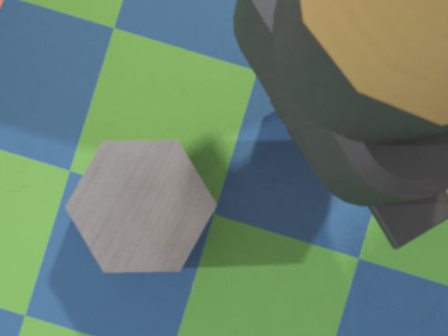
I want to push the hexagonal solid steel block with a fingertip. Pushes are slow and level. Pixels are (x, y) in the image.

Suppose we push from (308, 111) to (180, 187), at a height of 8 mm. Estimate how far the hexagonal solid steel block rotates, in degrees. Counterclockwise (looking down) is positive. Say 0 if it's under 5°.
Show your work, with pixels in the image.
In the image, it goes mostly left.
The center of mass is at (142, 207).
The push's line passes through the center of mass.
Pushing left, through the center of mass, slides it with almost no turn.
Answer: 0
